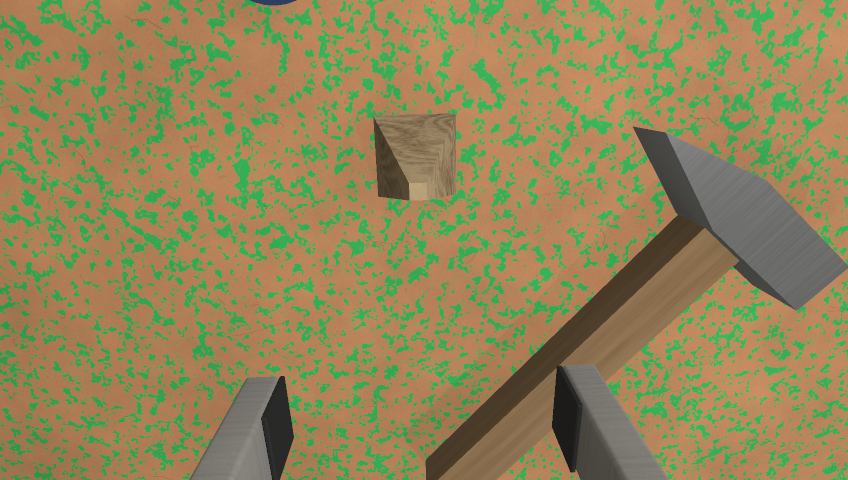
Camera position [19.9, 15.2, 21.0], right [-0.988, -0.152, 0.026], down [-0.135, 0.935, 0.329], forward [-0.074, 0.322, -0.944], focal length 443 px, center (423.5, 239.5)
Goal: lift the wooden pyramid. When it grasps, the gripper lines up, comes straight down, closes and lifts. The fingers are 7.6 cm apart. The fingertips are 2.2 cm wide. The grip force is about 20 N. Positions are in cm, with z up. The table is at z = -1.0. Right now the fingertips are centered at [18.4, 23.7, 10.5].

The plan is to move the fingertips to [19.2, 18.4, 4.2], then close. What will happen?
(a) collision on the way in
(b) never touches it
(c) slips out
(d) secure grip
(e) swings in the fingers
d
